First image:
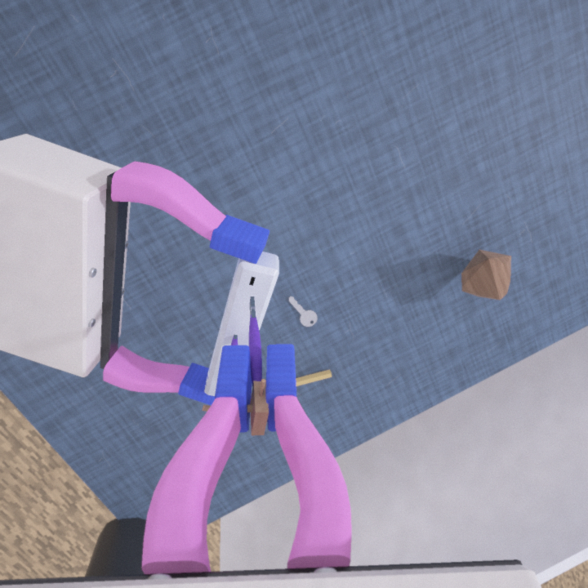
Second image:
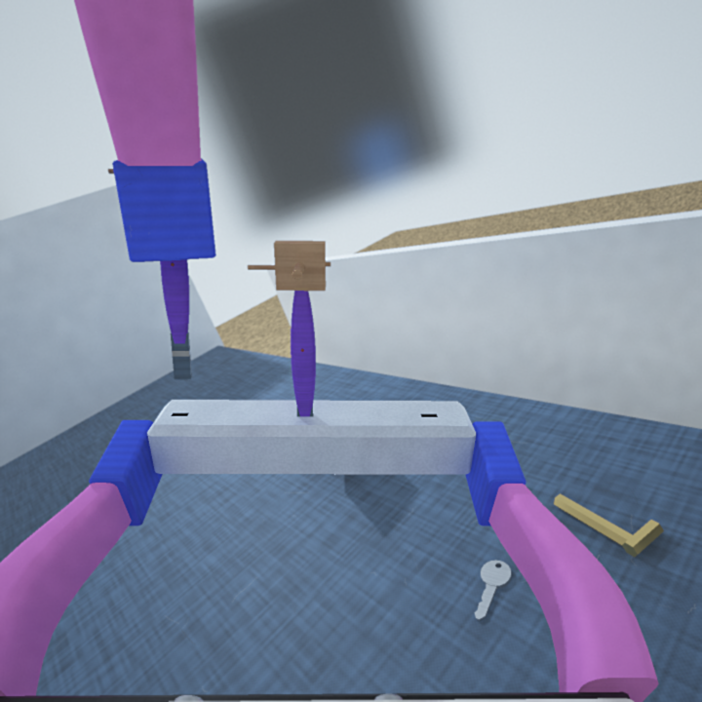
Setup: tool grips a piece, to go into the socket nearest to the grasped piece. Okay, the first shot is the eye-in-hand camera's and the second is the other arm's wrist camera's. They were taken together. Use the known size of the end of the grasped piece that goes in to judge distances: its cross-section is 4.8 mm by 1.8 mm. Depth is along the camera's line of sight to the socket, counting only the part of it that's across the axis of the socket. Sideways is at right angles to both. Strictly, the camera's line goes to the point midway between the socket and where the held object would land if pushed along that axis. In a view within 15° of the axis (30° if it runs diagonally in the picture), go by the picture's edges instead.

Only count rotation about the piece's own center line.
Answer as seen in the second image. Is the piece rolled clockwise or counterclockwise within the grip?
clockwise
